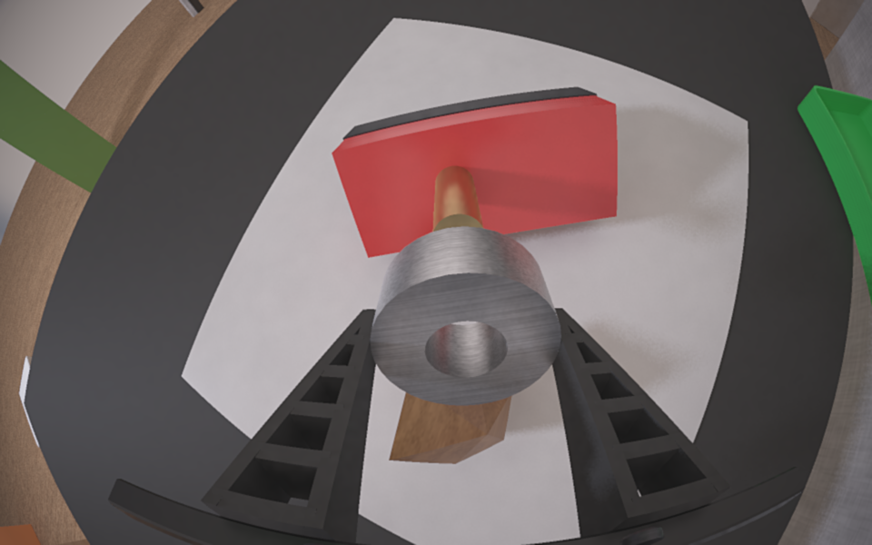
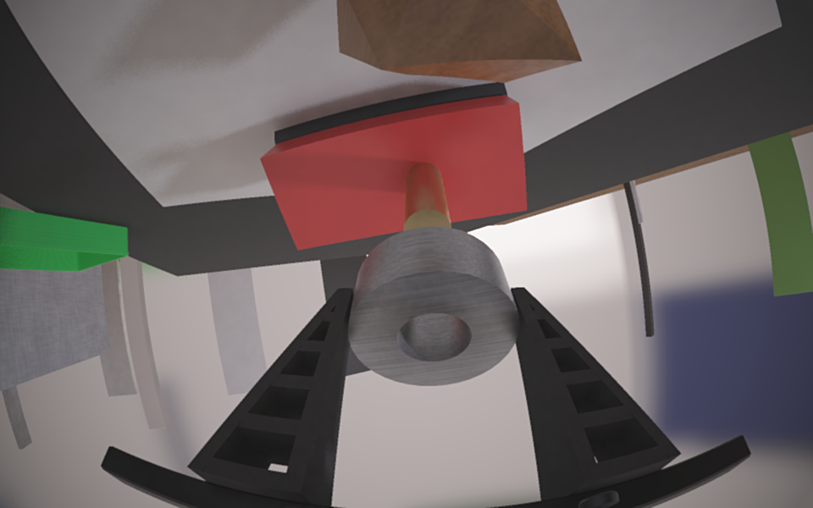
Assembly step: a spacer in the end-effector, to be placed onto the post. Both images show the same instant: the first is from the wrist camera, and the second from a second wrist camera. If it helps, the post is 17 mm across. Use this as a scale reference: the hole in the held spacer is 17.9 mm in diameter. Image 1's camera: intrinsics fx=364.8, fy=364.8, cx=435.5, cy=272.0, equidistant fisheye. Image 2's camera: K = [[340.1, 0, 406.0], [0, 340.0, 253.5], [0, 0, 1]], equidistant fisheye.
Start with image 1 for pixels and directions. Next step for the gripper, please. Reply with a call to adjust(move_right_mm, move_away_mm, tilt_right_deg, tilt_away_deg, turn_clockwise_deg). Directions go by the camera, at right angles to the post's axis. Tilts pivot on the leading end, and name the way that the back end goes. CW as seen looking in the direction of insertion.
adjust(-0.1, 0.2, 0, 0, 0)
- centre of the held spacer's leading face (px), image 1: [463, 299]
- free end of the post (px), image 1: [458, 237]
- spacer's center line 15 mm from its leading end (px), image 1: [465, 341]
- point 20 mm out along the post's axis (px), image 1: [461, 272]
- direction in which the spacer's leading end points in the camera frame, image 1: [0.02, -0.57, 0.82]
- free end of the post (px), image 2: [427, 230]
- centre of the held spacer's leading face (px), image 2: [431, 290]
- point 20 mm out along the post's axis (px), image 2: [430, 264]
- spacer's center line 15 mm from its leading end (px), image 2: [433, 330]
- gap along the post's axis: 32.0 mm
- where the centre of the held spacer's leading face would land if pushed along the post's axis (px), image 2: [427, 231]
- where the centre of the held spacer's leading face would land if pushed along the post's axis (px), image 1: [459, 236]

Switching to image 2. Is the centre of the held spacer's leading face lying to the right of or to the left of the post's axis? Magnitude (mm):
left, 0.1 mm

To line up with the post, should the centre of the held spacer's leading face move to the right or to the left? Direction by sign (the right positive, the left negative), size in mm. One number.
0.1
